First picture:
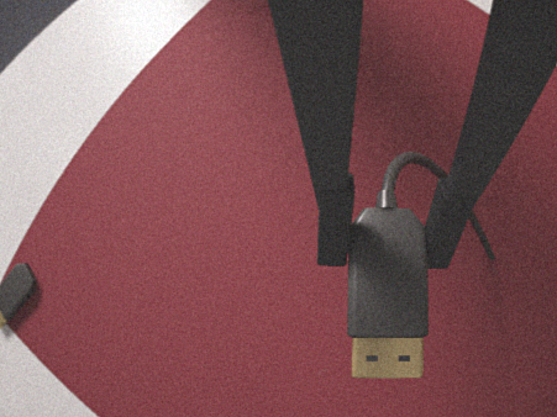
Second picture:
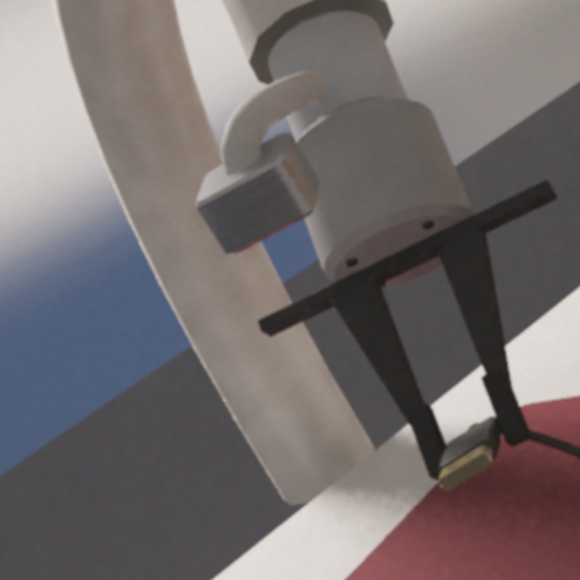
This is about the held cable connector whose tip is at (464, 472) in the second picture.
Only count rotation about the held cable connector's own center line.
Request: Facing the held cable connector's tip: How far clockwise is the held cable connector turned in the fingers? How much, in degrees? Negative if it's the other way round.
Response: -7
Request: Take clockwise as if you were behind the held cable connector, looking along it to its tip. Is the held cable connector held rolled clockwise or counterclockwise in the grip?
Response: clockwise
